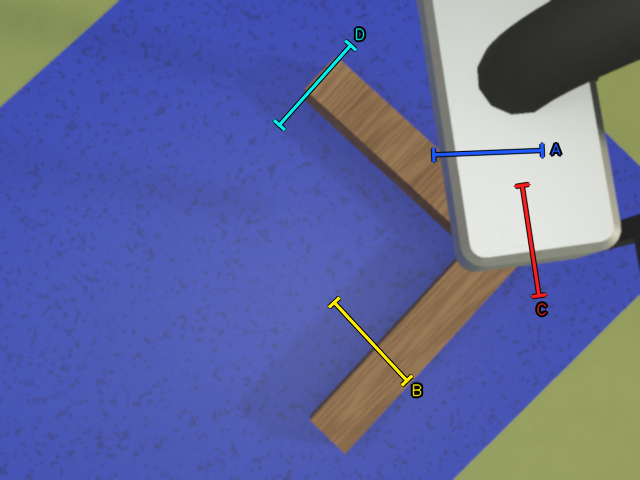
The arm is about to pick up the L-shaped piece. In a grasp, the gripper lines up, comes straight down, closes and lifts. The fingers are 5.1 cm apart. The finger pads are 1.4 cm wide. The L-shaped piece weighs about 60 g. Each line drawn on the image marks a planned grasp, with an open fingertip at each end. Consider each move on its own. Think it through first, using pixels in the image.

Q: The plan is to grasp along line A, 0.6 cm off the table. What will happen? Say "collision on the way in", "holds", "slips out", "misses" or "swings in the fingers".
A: Open fingertips: (433, 154) and (542, 150)
Way in: a finger hits the L-shaped piece at (434, 145).
Answer: collision on the way in

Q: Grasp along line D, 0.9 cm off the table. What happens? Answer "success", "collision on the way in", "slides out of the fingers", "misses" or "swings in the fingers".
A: Open fingertips: (279, 125) and (350, 45)
Way in: clear.
The fingers overlap it by 1.1 cm from their tips.
Width at the pads: 2.0 cm
Once gripped, the pads press on it head-on.
Weight: about 60 g
Center of mass: (413, 249), 8.9 cm horizontally from the middle of where it's gripped
The pads can hold that.
Answer: success
